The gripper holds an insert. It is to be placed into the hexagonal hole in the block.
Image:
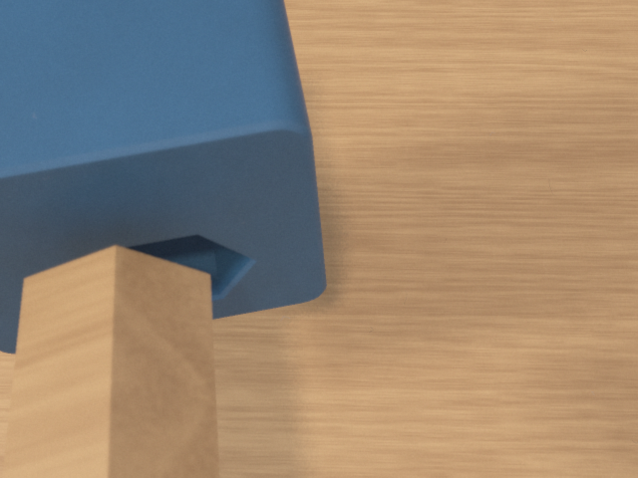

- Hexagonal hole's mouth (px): x=166, y=277
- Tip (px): x=122, y=299
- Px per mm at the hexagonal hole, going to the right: 4.3
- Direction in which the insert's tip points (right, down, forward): [-0.11, -0.80, 0.59]
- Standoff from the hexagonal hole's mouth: 13.8 mm
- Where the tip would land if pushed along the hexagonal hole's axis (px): x=117, y=240
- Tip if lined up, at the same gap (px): x=172, y=331
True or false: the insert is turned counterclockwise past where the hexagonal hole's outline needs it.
True
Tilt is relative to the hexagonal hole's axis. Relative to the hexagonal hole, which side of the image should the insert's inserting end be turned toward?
Left
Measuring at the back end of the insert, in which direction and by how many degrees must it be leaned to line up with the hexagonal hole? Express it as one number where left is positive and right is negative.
-5°
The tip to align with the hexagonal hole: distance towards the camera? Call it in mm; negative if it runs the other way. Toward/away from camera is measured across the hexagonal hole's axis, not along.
-21.1
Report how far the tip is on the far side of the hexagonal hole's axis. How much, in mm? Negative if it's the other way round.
-21.1
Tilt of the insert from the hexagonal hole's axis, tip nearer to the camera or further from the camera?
Further
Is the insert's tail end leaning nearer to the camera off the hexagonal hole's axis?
Yes
